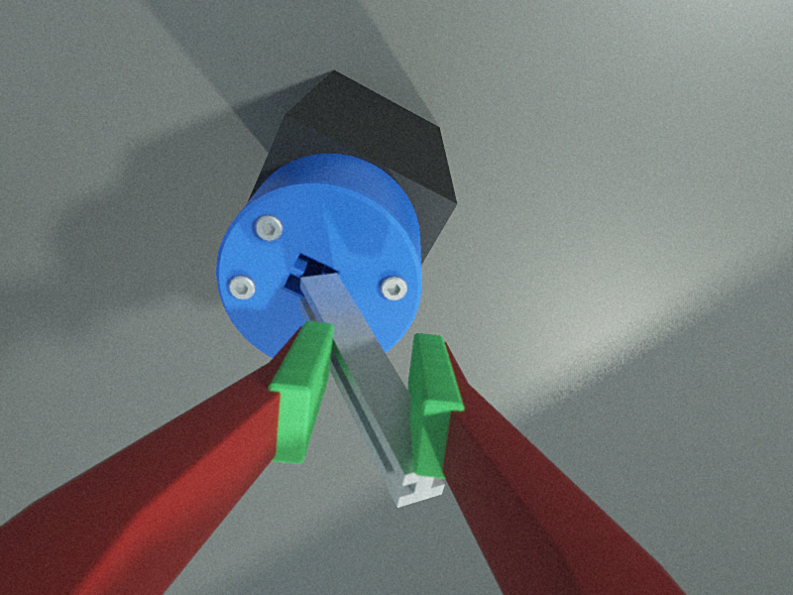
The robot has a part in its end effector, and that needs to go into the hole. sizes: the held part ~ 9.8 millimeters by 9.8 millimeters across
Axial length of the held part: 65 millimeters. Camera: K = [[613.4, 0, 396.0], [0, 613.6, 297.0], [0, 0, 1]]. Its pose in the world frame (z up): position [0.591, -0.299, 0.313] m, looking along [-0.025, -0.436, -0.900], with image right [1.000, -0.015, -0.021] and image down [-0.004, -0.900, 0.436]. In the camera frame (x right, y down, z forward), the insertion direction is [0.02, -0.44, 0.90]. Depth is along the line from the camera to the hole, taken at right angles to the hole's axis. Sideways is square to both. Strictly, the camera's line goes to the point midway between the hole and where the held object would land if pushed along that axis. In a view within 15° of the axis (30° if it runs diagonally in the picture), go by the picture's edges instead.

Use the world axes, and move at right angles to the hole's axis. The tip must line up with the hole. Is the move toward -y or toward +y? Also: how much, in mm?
+y, 1.6 mm
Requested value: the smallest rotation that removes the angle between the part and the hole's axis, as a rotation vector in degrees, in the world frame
[-13, -25, 0]
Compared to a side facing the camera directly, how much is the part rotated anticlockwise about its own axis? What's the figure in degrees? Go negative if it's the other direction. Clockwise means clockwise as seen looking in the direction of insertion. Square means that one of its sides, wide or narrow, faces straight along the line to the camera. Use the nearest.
-27
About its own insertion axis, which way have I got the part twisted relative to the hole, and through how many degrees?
Counterclockwise, through 21 degrees.
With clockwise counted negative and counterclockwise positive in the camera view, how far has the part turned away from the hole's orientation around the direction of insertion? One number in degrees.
+21°
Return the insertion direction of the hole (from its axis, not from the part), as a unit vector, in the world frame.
[0.00, 0.00, -1.00]
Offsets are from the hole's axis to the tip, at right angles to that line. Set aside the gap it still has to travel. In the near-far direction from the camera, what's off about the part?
It's too far from the camera.
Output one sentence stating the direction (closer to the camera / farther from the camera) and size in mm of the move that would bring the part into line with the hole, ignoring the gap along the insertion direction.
Move it 0.7 mm closer to the camera.
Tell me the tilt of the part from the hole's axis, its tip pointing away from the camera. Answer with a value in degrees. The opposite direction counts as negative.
-4
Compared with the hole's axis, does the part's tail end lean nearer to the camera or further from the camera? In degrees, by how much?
Further, 4°
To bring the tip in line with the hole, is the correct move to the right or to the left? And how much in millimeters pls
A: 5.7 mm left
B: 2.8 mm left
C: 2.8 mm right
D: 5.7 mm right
B
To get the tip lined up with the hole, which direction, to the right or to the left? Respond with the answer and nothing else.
Left
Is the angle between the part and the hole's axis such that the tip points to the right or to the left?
Left
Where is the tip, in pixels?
(317, 290)
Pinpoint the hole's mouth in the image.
(310, 280)
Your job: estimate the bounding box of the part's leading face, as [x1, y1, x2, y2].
[299, 273, 336, 307]
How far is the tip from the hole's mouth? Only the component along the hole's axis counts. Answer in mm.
3.2 mm
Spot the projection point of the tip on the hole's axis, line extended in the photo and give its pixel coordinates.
(308, 284)
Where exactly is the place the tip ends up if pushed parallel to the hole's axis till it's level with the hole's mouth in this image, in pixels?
(319, 285)
